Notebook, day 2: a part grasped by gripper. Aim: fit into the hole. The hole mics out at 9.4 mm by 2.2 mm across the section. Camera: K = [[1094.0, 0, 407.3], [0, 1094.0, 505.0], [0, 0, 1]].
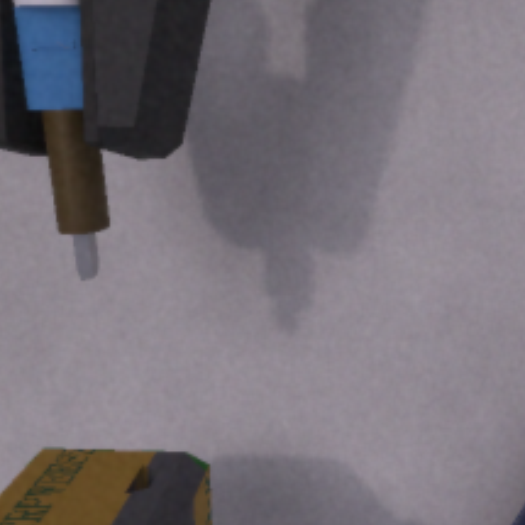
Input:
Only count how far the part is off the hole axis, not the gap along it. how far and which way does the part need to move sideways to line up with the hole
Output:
4 mm right
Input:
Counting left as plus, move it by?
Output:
-4 mm
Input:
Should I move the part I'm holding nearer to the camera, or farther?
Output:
I should move it nearer.
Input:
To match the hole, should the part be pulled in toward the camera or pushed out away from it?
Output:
Pulled in
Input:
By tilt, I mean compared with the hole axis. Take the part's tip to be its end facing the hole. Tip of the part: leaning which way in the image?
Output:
Right
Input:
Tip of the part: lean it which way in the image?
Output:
Left
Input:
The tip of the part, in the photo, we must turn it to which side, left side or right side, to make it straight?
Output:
left
